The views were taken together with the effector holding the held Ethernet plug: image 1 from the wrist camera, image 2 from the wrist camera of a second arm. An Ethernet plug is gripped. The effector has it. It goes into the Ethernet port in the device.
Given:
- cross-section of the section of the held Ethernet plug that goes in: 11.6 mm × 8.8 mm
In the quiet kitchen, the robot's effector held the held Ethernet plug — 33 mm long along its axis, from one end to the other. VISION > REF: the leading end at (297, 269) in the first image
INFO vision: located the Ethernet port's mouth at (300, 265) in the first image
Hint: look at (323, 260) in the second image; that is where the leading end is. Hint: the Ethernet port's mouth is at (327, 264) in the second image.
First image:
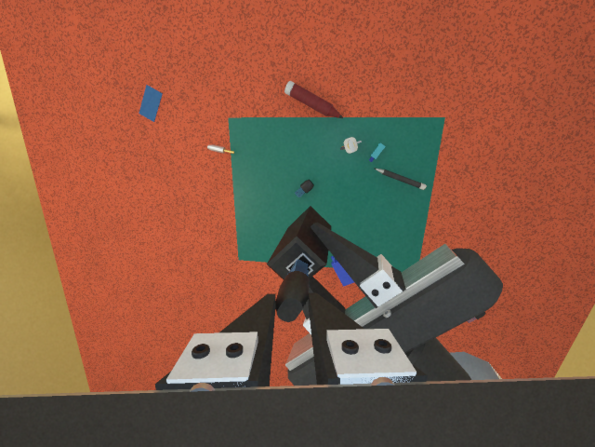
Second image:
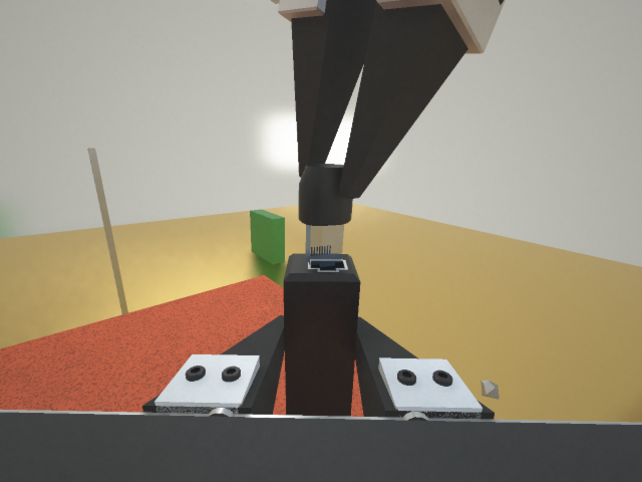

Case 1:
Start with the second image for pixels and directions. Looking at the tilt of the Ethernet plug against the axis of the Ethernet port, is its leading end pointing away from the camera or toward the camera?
away
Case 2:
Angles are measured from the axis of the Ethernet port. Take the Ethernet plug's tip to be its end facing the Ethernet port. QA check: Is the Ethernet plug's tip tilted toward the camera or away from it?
The tip is tilted 4.1° away from the camera.
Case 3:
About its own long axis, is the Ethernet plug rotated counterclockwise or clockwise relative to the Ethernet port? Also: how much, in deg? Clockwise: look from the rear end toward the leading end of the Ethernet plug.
counterclockwise, 14.7°
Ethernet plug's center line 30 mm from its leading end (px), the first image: (290, 305)
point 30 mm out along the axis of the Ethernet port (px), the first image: (289, 298)
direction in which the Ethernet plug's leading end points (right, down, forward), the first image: [0.11, -0.37, 0.92]
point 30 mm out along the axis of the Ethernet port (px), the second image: (330, 179)
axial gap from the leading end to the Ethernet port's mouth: 1.7 mm
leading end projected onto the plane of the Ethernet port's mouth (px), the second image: (323, 264)
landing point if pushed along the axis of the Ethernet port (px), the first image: (298, 267)
